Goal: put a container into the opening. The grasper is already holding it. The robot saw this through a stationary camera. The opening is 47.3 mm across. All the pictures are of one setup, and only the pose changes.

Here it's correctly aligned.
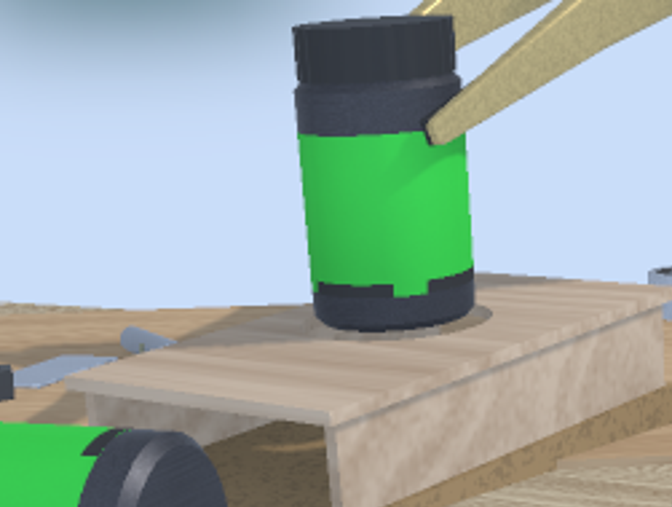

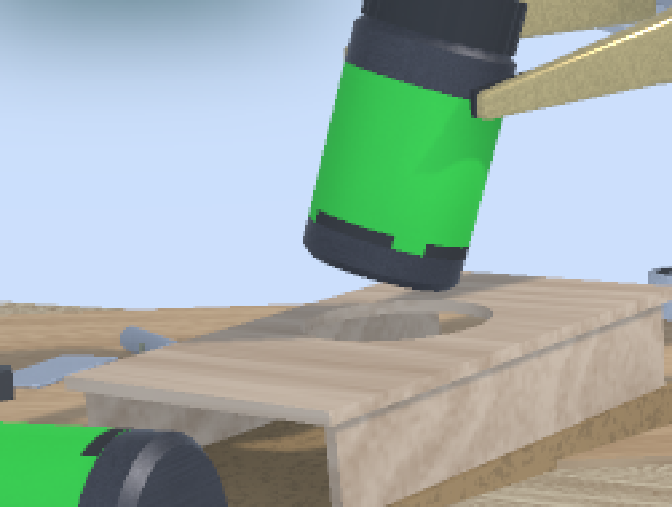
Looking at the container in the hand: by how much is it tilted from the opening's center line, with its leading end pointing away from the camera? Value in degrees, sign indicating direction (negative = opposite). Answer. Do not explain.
-0.5

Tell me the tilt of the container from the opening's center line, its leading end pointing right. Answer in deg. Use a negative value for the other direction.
-18.7

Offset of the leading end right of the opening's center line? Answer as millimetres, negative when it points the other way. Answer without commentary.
-3

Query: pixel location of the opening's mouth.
(396, 319)

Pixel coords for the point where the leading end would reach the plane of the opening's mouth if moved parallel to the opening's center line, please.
(383, 317)

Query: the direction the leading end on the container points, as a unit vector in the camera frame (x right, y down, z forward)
[-0.26, 0.91, 0.33]

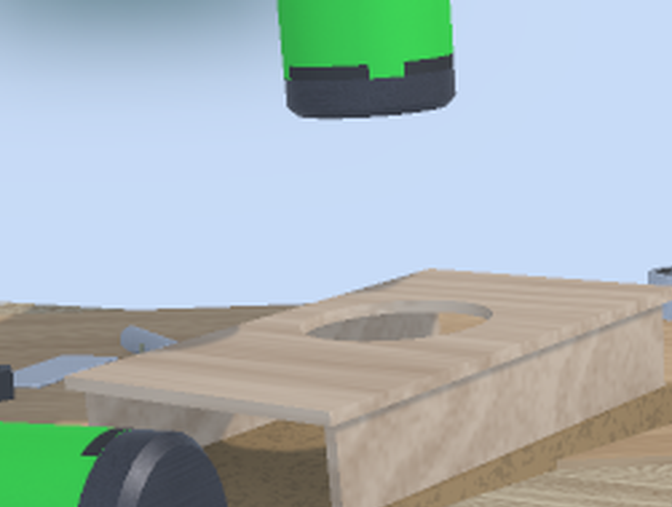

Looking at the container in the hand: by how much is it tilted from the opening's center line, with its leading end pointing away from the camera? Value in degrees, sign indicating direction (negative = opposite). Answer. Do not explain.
0.0

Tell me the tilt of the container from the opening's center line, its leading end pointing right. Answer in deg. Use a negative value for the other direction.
0.0

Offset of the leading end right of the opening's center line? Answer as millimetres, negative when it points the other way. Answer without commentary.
-2

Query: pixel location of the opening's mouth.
(396, 319)

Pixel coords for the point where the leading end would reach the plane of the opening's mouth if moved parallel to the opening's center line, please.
(389, 323)

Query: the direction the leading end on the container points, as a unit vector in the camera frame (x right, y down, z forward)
[0.06, 0.93, 0.36]

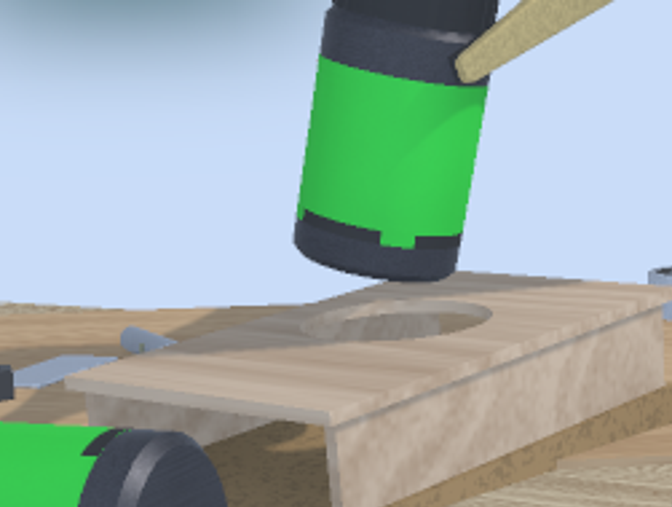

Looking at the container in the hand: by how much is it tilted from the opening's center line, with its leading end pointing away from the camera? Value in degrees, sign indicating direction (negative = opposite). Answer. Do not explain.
2.4

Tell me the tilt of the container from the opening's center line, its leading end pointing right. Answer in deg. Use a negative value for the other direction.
-13.7

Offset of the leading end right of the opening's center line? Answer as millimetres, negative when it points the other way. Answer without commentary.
-4

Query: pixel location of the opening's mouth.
(396, 319)

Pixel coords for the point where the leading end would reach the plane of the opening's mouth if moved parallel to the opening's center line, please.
(378, 325)

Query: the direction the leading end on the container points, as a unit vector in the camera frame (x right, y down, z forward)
[-0.18, 0.91, 0.38]

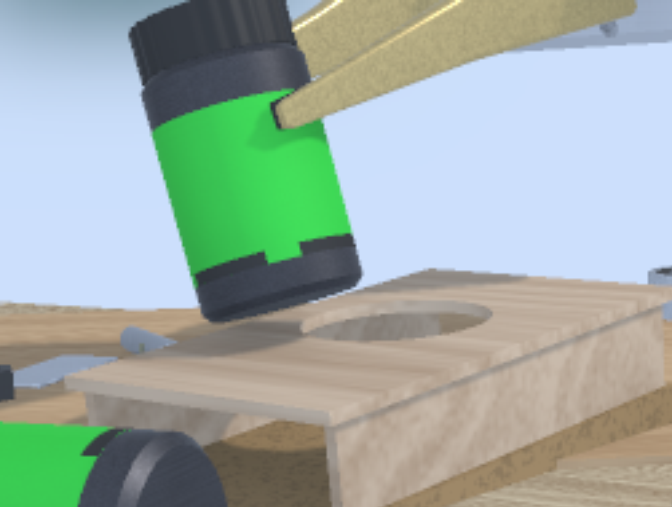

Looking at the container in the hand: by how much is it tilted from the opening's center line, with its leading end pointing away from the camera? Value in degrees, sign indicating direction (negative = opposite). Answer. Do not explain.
-14.0

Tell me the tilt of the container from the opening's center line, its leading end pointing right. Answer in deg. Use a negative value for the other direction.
10.2

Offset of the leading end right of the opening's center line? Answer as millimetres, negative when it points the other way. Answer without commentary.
-26

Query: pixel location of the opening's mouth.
(396, 319)

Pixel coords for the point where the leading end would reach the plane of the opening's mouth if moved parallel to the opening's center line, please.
(288, 336)

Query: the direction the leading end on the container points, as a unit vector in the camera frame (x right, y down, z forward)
[0.25, 0.96, 0.13]

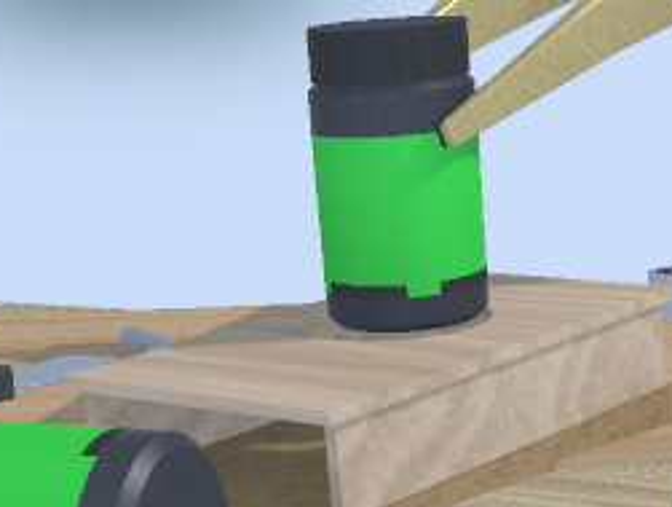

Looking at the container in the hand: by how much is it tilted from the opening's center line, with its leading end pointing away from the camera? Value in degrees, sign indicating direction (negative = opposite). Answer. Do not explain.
0.4

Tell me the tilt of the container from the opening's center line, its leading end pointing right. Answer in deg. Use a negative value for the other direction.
0.1

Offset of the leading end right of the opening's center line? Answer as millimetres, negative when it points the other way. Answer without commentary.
3

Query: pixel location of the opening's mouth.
(396, 319)

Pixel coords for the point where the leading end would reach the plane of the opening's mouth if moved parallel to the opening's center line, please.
(409, 317)

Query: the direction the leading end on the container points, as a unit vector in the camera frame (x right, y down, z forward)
[0.06, 0.93, 0.37]

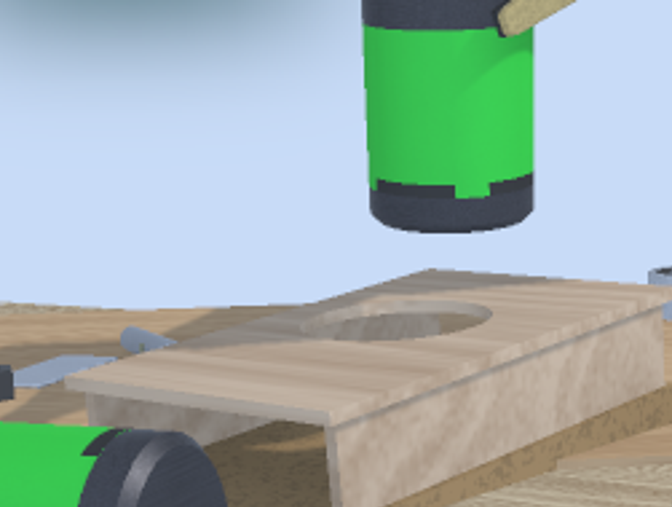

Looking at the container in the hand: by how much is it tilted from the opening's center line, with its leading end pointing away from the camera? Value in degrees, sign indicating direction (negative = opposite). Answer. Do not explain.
3.3

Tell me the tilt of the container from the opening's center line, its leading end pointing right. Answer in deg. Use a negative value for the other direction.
-2.3

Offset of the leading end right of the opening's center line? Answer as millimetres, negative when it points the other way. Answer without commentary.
15

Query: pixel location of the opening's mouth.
(396, 319)

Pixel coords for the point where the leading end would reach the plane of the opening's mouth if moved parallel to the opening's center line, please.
(459, 315)

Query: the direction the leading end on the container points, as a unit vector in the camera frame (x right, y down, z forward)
[0.02, 0.91, 0.41]
